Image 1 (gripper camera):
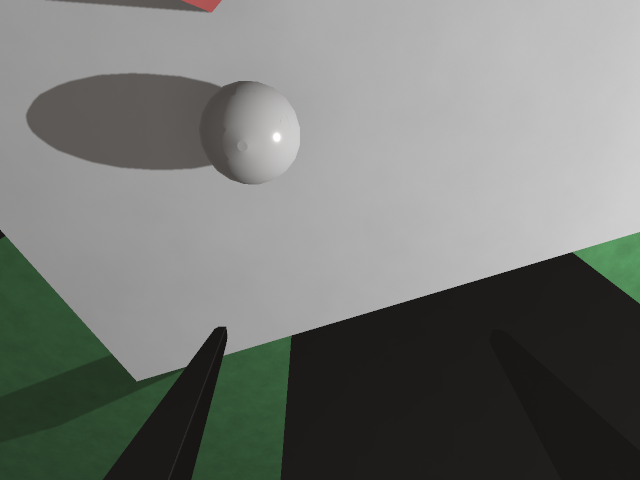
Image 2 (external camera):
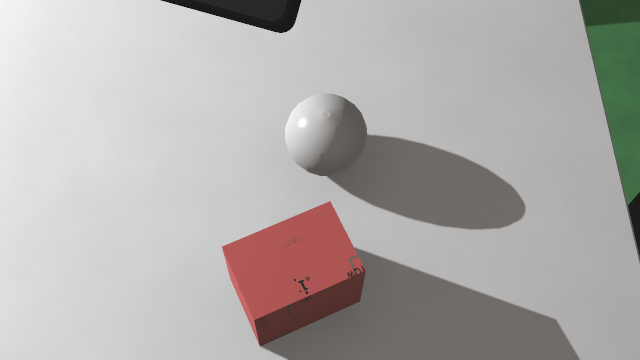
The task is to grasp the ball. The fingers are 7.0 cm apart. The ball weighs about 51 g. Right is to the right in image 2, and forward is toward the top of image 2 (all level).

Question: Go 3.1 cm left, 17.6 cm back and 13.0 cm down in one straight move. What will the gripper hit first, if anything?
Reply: The box
